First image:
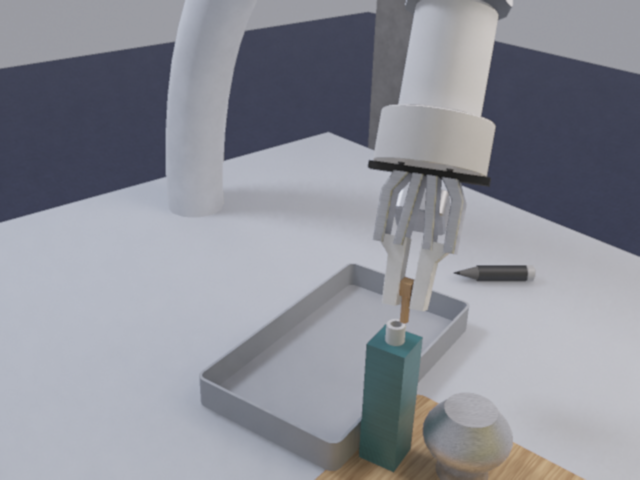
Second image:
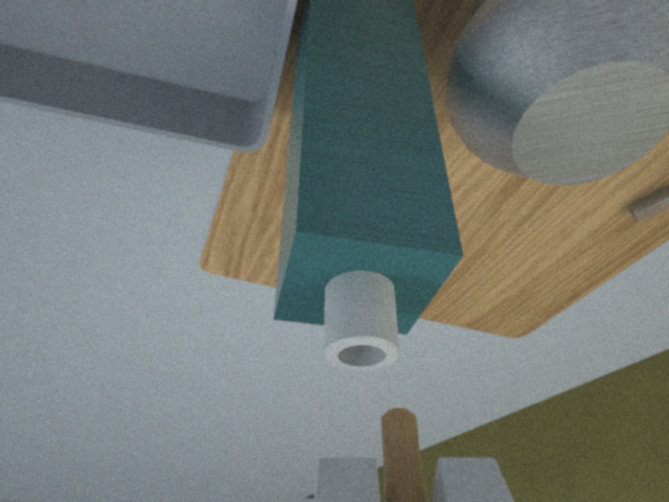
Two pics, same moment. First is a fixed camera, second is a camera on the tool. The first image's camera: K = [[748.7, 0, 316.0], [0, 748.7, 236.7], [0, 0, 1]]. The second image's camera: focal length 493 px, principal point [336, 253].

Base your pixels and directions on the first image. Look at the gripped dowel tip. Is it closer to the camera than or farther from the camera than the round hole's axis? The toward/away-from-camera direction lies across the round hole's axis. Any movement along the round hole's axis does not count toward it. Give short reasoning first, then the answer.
The first image: leading end at [404, 322], round hole at [396, 324]
The second image: leading end at [398, 411], round hole at [361, 356]
Let g be the gap along the axis, d the offset away from the first image's camera, and s the offset to the right in the first image
s ≈ 5.5 mm
In the first image it looks 1.9 mm out along the axis: 0.83 g + 0.55 d = 1.9
In the second image it looks 10.6 mm out along the axis: 0.9 g - 0.43 d - 0.05 s = 10.6
Solving: g = 8.0 mm, d = -8.6 mm
=> closer

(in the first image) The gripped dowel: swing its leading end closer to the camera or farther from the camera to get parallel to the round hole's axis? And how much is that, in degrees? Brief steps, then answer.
If it were straight, the gripped dowel would be seen about 57° from end-on
It's seen about 57° from end-on
Its tail end leans 57 - 57 = 0°
=> 0 deg
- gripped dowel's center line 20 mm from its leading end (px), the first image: [406, 298]
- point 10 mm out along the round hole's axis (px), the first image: [397, 312]
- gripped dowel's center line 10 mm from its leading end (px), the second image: [402, 467]
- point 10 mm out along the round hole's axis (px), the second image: [363, 408]
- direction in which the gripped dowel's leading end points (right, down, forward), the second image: [0.00, -0.79, 0.61]
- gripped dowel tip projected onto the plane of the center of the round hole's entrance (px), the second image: [395, 372]
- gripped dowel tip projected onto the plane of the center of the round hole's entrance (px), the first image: [403, 331]
